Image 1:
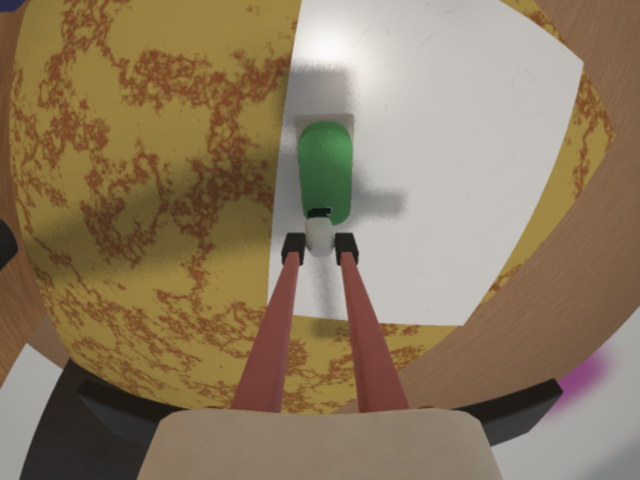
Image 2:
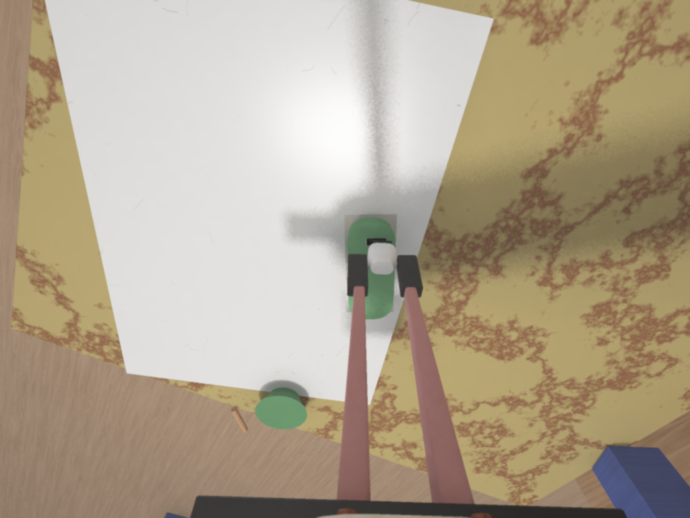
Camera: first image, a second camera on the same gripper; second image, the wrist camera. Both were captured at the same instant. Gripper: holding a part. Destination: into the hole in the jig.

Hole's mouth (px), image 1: (321, 211)
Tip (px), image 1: (316, 212)
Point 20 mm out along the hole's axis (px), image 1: (322, 231)
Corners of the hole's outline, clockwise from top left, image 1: (312, 208), (331, 208), (331, 213), (312, 214)
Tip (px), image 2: (382, 243)
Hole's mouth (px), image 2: (376, 242)
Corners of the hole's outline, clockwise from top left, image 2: (366, 238), (386, 238), (385, 245), (366, 245)
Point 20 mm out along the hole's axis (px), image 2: (378, 252)
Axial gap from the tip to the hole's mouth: 2 mm
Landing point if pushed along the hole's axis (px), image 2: (381, 242)
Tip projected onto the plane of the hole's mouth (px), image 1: (316, 210)
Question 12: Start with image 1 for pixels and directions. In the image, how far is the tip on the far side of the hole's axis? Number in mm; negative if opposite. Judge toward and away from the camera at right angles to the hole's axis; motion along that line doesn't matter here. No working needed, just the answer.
0
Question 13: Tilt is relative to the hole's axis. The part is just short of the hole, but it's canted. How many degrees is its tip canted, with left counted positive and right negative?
+5°
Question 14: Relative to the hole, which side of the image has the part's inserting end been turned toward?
Left
